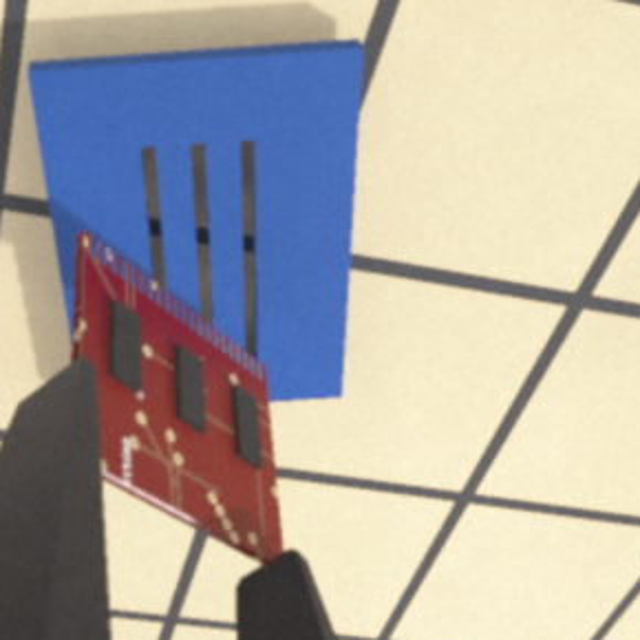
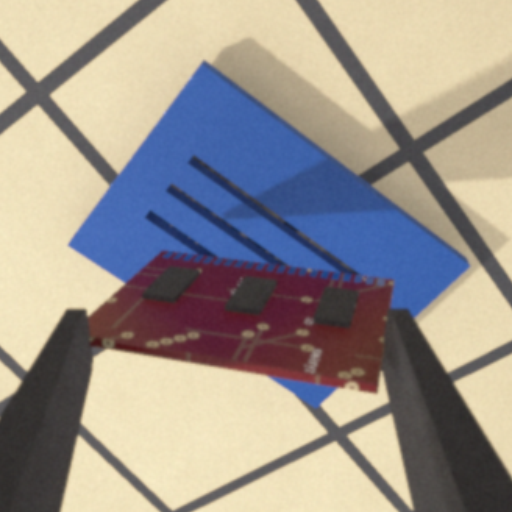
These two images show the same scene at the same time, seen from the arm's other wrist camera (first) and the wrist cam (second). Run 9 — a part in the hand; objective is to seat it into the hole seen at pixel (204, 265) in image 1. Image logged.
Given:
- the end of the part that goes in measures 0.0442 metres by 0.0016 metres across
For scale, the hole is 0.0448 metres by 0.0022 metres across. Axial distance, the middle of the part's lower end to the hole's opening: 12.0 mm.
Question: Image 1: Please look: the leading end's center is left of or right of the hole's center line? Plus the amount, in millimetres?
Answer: 4.5 mm left
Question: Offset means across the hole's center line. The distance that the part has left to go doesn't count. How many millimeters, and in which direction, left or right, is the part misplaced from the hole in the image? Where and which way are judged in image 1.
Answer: 4.5 mm, left
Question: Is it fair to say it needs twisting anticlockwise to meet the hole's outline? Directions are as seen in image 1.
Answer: No
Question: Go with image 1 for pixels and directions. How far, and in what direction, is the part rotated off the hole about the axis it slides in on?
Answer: 37 degrees counterclockwise
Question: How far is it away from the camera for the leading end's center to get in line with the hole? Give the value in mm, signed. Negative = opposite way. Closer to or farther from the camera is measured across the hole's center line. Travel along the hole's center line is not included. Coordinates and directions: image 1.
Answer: +1.1
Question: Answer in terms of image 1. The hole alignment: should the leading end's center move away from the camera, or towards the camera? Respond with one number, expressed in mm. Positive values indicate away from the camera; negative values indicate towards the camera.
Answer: +1.1
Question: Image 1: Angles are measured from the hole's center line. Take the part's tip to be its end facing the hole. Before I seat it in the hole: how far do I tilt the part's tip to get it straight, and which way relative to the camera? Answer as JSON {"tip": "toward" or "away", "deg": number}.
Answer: {"tip": "away", "deg": 15}
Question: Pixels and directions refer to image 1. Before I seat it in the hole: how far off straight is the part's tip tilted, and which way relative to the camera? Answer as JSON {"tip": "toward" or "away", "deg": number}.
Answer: {"tip": "toward", "deg": 15}
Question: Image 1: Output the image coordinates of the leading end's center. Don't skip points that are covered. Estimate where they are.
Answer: (179, 305)
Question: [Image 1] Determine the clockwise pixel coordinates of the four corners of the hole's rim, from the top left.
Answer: (190, 144), (205, 143), (215, 368), (203, 369)
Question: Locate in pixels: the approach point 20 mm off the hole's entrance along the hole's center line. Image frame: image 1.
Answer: (210, 339)
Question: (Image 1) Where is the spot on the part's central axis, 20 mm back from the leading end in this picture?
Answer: (183, 412)
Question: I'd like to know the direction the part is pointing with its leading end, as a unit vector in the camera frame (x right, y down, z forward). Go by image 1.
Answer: [-0.03, -0.80, 0.60]
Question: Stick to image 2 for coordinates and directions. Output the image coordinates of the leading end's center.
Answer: (273, 267)
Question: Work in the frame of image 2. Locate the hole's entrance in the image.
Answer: (258, 249)
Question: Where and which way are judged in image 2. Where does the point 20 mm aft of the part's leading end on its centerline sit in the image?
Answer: (246, 310)
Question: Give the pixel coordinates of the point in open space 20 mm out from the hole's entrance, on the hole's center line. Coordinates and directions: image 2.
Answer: (252, 304)
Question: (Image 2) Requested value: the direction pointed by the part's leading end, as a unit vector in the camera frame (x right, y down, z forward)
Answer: [0.26, -0.26, 0.93]
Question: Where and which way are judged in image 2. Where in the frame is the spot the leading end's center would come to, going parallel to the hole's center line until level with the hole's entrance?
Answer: (275, 237)
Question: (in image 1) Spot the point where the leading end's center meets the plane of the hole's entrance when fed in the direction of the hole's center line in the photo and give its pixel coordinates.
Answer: (176, 262)
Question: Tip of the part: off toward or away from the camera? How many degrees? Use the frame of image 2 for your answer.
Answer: Away, 9°
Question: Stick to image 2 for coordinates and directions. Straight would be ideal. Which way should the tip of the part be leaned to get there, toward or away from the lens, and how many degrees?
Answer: Toward the lens, 9°
